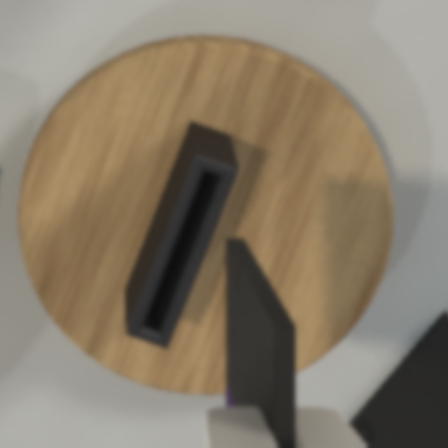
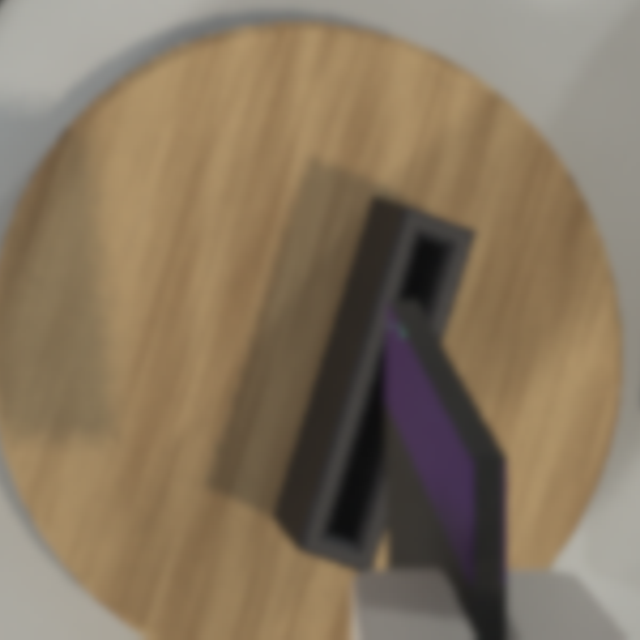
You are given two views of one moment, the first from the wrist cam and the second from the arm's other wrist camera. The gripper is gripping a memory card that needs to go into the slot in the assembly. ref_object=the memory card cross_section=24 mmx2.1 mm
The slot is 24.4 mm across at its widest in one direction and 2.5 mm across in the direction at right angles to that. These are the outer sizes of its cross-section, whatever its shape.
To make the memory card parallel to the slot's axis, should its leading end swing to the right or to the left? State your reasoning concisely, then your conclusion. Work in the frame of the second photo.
Leading end at [401, 475]
10 mm back along its center line: [425, 529]
If it were straight, that would be at [433, 503]
The difference has a component of 8.5 px to the left
At about 15.34 px/mm, that's 8.5 / 15.34 = 0.6 mm
Its rear end leans asin(0.6 / 10) = 3° that way, so its leading end points to the right
=> Left
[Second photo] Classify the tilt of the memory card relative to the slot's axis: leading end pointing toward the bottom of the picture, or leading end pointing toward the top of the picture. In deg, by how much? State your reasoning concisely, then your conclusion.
Leading end at [401, 475]
10 mm back along its center line: [425, 529]
If it were straight, that would be at [433, 503]
The difference has a component of 26.3 px toward the bottom of the picture
At about 16.21 px/mm, that's 26.3 / 16.21 = 1.6 mm
Its rear end leans asin(1.6 / 10) = 9° that way, so its leading end points toward the top of the picture
=> 9° up
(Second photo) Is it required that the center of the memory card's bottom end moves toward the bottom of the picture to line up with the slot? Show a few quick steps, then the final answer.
Leading end at [401, 475], slot at [389, 389]
Gap along the axis ≈ 26.8 mm
Pushed straight in, it lands at [332, 415]
Its miss has a component of 25.3 px toward the bottom of the picture
Scale that way ≈ 13.05 px/mm
Offset = 25.3 / 13.05 = 1.9 mm
=> No
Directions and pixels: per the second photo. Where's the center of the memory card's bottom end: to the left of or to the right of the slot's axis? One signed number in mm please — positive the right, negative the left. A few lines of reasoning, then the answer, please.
Leading end at [401, 475], slot at [389, 389]
Gap along the axis ≈ 26.8 mm
Pushed straight in, it lands at [332, 415]
Its miss has a component of 57.2 px to the left
Scale that way ≈ 12.45 px/mm
Offset = 57.2 / 12.45 = 4.6 mm
=> -4.6
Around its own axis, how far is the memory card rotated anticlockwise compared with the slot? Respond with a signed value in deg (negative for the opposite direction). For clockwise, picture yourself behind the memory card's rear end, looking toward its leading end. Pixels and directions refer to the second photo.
19
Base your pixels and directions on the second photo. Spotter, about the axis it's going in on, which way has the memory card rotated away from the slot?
Counterclockwise
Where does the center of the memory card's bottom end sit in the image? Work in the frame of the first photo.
[234, 339]
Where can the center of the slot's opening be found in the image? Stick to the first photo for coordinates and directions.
[181, 254]
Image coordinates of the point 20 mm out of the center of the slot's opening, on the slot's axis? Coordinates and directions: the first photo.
[191, 325]
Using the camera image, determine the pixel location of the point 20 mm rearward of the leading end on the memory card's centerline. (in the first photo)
[263, 404]
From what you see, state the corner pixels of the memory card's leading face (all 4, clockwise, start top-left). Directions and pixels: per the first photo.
[225, 237], [243, 237], [243, 441], [225, 441]
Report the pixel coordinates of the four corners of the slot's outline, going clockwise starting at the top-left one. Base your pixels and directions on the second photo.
[420, 235], [449, 245], [357, 546], [327, 536]
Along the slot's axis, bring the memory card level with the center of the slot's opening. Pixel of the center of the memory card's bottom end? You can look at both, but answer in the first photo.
[216, 241]
